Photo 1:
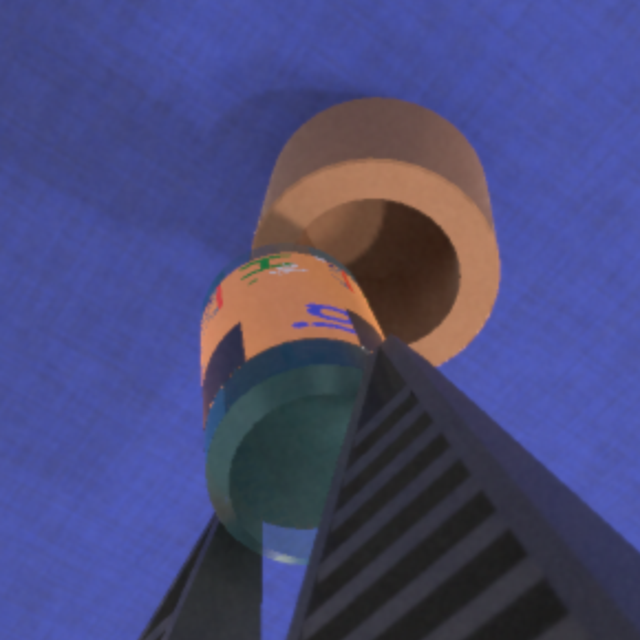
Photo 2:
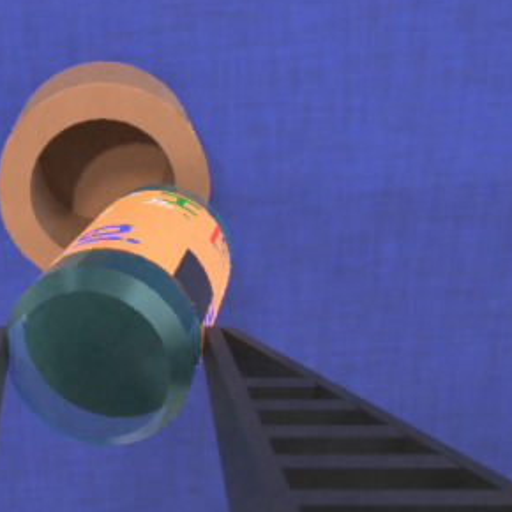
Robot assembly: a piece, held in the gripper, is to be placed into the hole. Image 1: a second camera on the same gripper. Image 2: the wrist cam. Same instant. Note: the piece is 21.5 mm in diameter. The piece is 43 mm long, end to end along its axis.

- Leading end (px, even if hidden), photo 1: (283, 317)
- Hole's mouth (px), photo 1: (374, 278)
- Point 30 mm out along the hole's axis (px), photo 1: (367, 408)
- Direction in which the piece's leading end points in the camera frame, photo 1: [-0.17, -0.38, 0.91]
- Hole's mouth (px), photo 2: (102, 192)
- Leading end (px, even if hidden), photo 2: (164, 249)
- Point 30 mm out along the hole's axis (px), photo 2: (102, 260)
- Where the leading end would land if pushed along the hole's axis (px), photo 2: (162, 236)
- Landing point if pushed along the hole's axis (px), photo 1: (287, 294)

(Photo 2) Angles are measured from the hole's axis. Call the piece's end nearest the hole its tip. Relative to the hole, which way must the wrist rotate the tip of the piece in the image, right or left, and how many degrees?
Left, 14 degrees

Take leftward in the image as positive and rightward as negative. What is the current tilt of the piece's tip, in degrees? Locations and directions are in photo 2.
-14°

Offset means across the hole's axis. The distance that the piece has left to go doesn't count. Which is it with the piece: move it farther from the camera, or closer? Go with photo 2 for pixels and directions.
Move it closer to the camera, 8.4 mm.

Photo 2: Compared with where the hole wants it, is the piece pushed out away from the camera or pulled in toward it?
Pushed out

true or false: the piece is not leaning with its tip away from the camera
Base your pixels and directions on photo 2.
false

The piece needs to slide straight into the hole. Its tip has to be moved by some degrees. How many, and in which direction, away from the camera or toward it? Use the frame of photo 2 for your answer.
4 degrees, toward the camera.

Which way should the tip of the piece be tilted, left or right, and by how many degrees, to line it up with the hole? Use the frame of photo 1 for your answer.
Right, 10 degrees
